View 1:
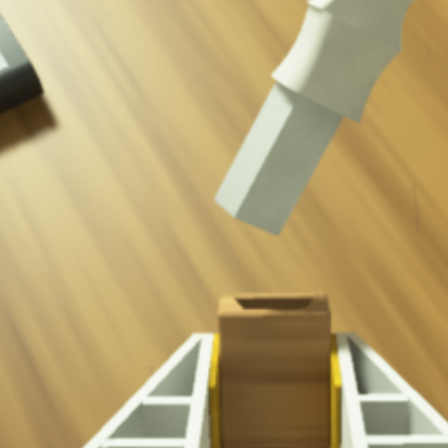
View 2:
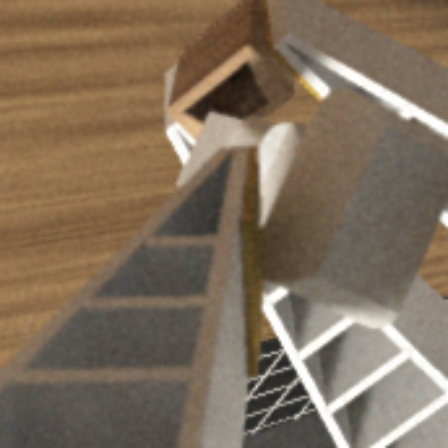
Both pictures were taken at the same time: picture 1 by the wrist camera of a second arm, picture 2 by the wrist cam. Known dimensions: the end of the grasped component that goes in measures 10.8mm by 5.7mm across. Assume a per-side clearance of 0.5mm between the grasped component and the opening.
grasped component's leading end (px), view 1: (250, 220)
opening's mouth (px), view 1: (274, 302)
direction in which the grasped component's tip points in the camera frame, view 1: [-0.47, 0.86, 0.18]
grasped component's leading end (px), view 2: (209, 156)
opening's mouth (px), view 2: (230, 103)
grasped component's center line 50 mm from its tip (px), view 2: (348, 204)
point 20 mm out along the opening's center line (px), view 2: (222, 165)
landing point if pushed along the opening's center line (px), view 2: (215, 118)
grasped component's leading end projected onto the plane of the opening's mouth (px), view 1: (251, 303)

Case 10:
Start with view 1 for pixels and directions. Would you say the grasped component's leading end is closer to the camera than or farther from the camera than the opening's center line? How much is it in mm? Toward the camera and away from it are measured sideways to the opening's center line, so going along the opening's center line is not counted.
closer, 0.3 mm

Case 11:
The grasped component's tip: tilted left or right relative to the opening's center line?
left

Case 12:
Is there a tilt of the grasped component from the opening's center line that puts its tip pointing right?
no

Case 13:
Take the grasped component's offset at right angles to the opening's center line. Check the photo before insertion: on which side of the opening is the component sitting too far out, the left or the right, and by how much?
The left, 3.3 mm

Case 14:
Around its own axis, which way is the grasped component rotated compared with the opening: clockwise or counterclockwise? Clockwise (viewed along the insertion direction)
counterclockwise
